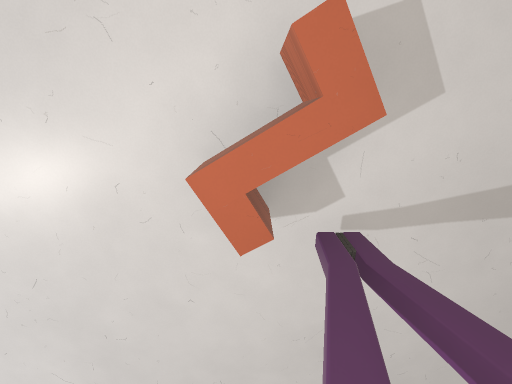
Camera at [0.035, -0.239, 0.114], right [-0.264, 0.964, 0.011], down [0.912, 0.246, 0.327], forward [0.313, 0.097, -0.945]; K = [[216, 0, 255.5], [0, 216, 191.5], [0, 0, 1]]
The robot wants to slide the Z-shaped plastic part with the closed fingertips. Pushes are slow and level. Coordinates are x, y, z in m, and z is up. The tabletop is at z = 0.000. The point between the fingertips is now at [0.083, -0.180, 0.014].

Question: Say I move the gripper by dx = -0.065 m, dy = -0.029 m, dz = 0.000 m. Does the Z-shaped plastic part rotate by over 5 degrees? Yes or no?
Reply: Yes

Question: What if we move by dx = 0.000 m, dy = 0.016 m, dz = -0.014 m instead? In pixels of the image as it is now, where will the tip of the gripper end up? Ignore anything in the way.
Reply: [354, 233]
